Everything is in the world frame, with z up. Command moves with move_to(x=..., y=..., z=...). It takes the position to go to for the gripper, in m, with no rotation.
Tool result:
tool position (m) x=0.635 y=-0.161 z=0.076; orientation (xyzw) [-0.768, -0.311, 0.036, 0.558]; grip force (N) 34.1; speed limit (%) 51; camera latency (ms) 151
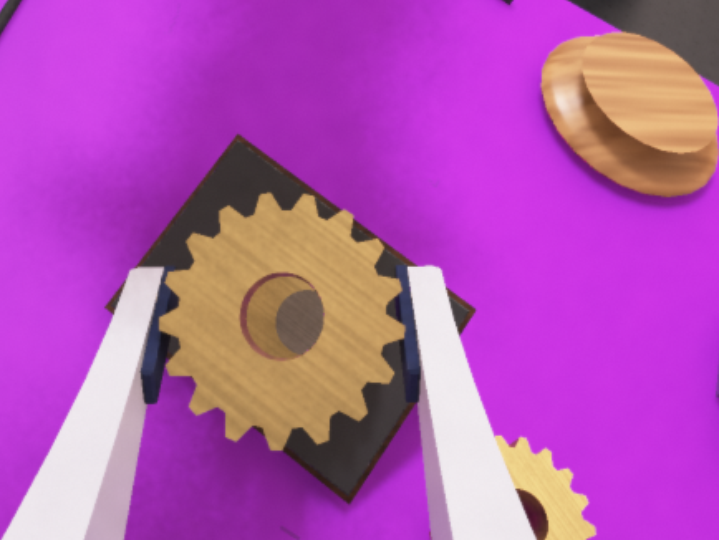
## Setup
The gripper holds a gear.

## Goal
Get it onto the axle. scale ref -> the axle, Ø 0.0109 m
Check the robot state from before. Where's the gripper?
x=0.635 y=-0.161 z=0.076

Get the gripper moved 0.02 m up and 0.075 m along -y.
move_to(x=0.635, y=-0.236, z=0.096)
